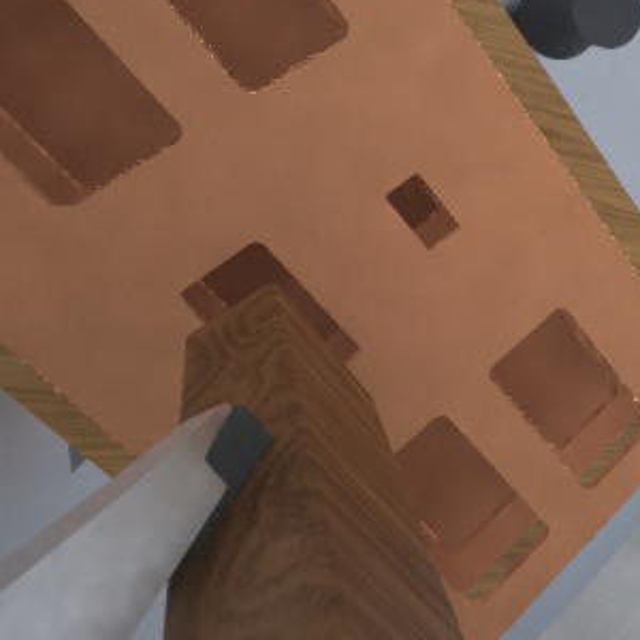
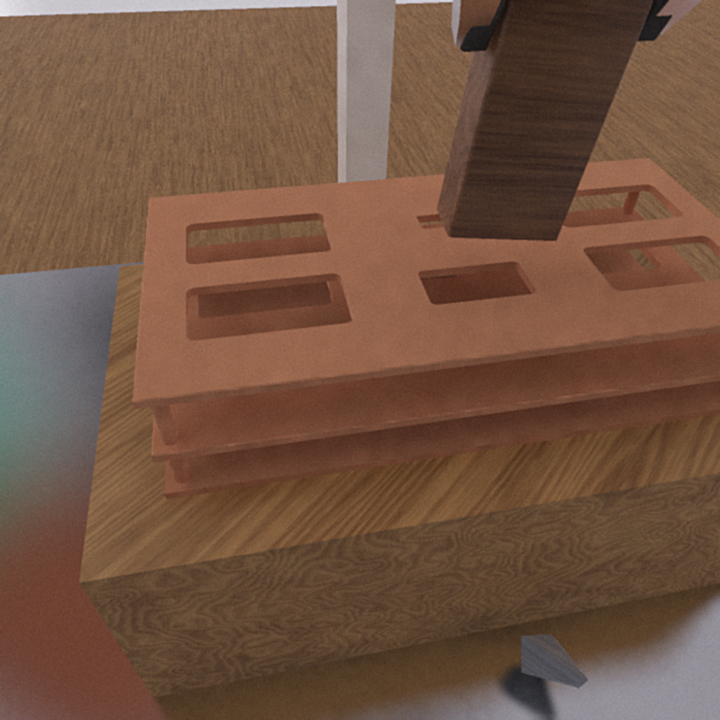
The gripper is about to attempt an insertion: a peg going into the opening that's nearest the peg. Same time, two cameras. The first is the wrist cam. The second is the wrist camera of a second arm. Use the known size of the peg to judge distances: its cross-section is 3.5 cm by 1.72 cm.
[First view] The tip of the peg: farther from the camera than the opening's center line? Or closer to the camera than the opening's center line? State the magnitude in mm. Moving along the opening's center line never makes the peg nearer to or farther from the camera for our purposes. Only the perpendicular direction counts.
Farther, 2.5 mm
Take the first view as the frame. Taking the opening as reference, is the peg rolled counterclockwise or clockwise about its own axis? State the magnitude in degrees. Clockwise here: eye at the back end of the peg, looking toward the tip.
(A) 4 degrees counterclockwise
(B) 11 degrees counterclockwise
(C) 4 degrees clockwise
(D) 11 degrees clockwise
C
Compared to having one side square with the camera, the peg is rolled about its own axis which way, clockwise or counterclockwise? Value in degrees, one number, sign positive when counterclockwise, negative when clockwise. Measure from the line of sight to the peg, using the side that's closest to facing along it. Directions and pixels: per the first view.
24
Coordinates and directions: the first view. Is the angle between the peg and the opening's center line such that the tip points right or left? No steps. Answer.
Left
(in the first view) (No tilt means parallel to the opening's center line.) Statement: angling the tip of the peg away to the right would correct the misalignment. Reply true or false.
true
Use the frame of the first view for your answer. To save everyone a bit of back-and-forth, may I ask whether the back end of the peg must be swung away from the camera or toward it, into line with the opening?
Toward
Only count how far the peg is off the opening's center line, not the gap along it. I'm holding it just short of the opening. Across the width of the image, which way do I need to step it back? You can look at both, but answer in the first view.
To the left.
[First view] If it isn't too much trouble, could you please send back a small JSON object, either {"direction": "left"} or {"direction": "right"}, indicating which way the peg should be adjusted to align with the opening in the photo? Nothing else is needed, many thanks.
{"direction": "left"}
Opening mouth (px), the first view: (275, 325)
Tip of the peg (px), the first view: (285, 372)
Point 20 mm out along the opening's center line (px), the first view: (277, 357)
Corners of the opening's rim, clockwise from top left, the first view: (174, 296), (258, 237), (364, 351), (292, 410)
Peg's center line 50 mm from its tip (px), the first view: (315, 534)
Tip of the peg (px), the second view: (496, 223)
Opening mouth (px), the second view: (476, 282)
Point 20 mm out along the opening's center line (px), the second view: (486, 230)
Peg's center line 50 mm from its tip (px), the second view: (550, 53)
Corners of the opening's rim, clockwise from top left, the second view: (416, 271), (517, 260), (538, 293), (431, 305)
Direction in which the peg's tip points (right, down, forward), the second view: [-0.12, 0.72, 0.69]
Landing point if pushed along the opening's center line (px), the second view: (484, 281)
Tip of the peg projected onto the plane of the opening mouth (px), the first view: (282, 335)
